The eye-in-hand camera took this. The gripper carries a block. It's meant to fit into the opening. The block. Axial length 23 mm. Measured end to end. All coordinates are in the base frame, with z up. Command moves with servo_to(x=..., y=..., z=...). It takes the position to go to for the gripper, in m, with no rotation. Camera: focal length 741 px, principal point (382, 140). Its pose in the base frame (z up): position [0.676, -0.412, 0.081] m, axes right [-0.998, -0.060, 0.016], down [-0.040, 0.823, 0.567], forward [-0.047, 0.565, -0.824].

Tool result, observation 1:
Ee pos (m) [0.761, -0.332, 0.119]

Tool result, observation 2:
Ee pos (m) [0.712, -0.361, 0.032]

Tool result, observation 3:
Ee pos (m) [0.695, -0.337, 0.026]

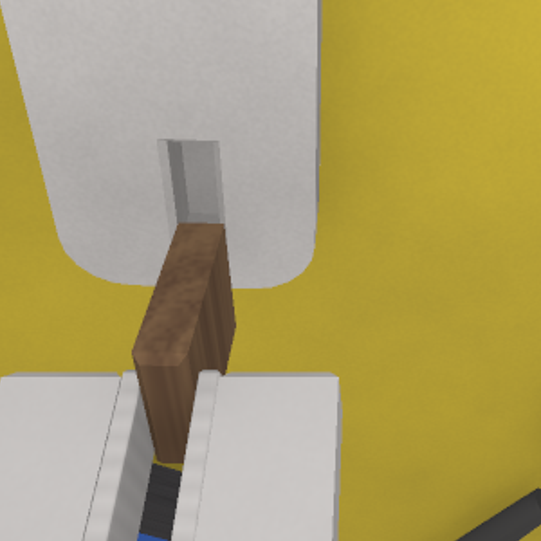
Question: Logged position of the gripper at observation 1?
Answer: [0.761, -0.332, 0.119]
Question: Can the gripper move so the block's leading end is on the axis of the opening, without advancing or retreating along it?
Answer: servo_to(x=0.699, y=-0.339, z=0.026)
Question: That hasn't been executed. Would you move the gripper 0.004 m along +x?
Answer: servo_to(x=0.699, y=-0.337, z=0.026)
